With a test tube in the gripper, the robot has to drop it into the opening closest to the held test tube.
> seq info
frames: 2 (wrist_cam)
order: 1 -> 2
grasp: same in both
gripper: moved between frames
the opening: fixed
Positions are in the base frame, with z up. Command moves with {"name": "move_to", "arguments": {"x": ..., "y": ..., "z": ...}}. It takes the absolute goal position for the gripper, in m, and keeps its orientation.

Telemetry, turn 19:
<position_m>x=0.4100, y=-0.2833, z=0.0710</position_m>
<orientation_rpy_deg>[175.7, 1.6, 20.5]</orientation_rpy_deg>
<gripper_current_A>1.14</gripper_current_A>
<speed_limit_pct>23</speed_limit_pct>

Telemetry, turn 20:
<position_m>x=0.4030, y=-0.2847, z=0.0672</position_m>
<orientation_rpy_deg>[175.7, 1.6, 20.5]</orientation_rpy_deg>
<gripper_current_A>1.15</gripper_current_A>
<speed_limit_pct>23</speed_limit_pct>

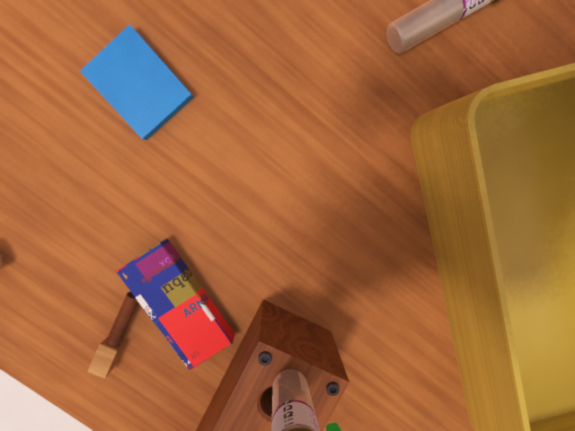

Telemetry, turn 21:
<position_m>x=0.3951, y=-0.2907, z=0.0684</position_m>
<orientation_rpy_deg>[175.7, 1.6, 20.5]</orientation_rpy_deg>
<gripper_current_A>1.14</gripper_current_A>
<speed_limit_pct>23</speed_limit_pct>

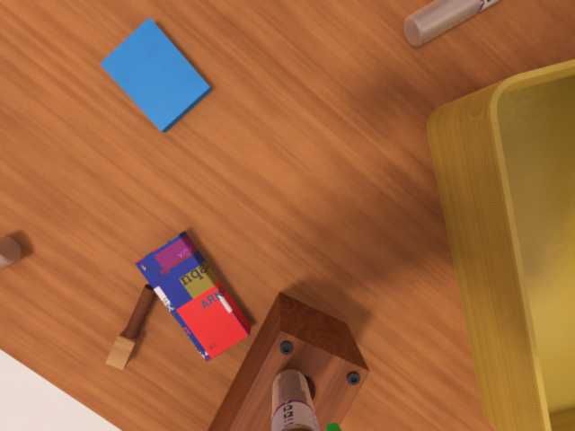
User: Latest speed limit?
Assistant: 23%

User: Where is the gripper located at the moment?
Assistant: x=0.3951, y=-0.2907, z=0.0684

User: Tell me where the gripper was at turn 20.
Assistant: x=0.4030, y=-0.2847, z=0.0672

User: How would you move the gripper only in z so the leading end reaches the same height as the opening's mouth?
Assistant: {"name": "move_to", "arguments": {"x": 0.3951, "y": -0.2907, "z": 0.0653}}

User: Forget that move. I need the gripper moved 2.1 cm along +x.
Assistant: {"name": "move_to", "arguments": {"x": 0.4161, "y": -0.2907, "z": 0.0684}}
